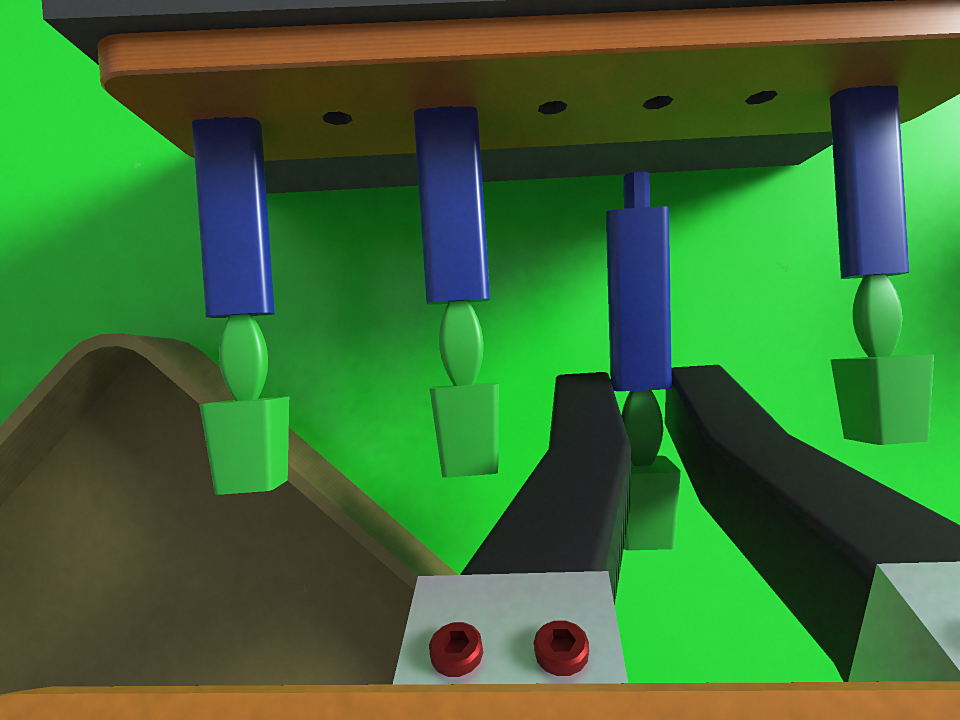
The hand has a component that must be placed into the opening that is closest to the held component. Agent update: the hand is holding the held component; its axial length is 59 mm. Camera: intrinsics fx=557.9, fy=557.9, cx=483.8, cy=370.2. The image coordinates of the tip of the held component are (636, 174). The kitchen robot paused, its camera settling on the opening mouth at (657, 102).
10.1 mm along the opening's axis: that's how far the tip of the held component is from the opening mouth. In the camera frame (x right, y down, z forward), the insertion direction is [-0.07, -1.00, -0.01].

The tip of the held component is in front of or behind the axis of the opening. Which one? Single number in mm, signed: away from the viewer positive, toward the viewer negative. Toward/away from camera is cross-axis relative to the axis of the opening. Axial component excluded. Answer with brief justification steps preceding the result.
Tip at (636, 174), opening at (657, 102)
Gap along the axis ≈ 10.1 mm
Pushed straight in, it lands at (632, 109)
Its miss has a component of 1.2 px away from the viewer
Scale that way ≈ 2.77 px/mm
Offset = 1.2 / 2.77 = 0.4 mm
Answer: 0.4

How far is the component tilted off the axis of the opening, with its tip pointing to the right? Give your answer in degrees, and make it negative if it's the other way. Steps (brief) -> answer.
Tip at (636, 174)
50 mm back along its center line: (643, 486)
If it were straight, that would be at (657, 495)
The difference has a component of 14.5 px to the left
At about 6.48 px/mm, that's 14.5 / 6.48 = 2.2 mm
Its tail end leans asin(2.2 / 50) = 3° that way, so its tip points to the right
Answer: 3

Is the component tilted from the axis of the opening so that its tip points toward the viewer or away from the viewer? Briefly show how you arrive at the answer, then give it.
If it were straight, the component would be seen about 73° from end-on
It's seen about 78° from end-on
Its tail end leans 78 - 73 = 5° away from the viewer, so its tip points toward the viewer
Answer: toward

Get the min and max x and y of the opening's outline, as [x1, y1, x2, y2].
[642, 95, 672, 109]

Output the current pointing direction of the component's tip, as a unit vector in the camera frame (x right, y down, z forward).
[-0.05, -0.99, -0.11]
